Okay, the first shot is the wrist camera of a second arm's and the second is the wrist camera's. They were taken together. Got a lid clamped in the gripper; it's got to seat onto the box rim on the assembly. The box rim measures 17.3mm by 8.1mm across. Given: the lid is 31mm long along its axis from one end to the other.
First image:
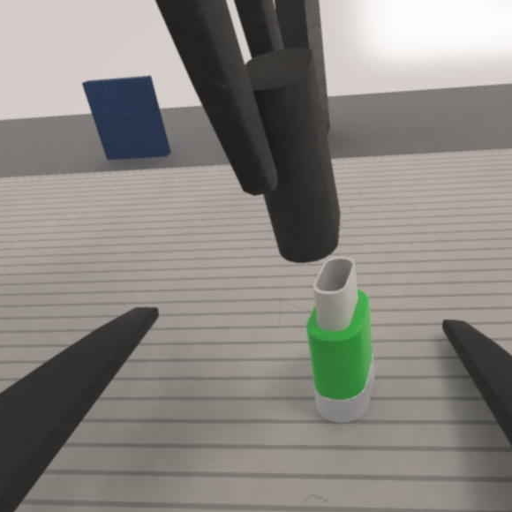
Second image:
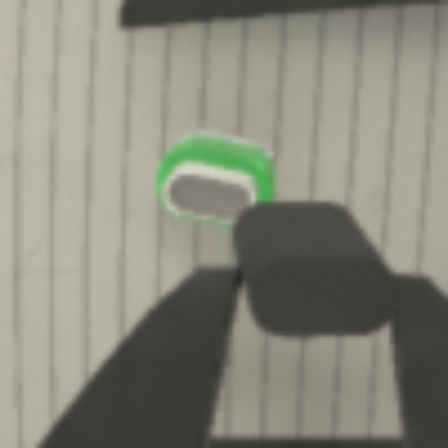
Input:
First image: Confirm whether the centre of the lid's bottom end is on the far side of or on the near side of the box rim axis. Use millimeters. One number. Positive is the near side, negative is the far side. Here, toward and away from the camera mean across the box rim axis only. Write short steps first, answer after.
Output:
Leading end at (311, 231), box rim at (334, 274)
Gap along the axis ≈ 19.7 mm
Pushed straight on, it lands at (321, 312)
Its miss has a component of 36.7 px to the near side
Scale that way ≈ 2.38 px/mm
Offset = 36.7 / 2.38 = 15.4 mm
Answer: 15.4
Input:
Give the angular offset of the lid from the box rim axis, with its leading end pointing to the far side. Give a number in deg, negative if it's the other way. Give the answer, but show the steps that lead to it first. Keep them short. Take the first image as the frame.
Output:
If it were straight, the lid would be seen about 64° from end-on
It's seen about 57° from end-on
Its rear end leans 64 - 57 = 7° to the near side, so its leading end points to the far side
Answer: 7
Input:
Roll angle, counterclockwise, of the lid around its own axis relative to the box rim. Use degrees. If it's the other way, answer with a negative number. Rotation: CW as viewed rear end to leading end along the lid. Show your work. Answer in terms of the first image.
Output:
Across its leading end, its midline runs from (283, 234) to (339, 228)
Matched to the box rim, that would run from (284, 231) to (339, 231)
So it's rolled about 10° counterclockwise
Answer: 10
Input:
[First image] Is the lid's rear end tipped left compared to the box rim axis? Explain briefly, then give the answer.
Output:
Leading end at (311, 231)
30 mm back along its center line: (276, 76)
If it were straight, that would be at (291, 69)
The difference has a component of 14.8 px left
At about 6.16 px/mm, that's 14.8 / 6.16 = 2.4 mm
Its rear end leans asin(2.4 / 30) = 5° that way, so its leading end points right
Answer: yes
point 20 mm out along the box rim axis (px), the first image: (327, 198)
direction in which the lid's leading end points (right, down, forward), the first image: [0.16, 0.77, 0.61]
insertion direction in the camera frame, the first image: [0.09, 0.86, 0.51]
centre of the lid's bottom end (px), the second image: (294, 234)
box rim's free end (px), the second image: (209, 197)
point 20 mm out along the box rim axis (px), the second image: (198, 218)
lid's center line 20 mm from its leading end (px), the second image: (312, 271)
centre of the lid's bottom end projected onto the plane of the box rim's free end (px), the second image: (295, 212)
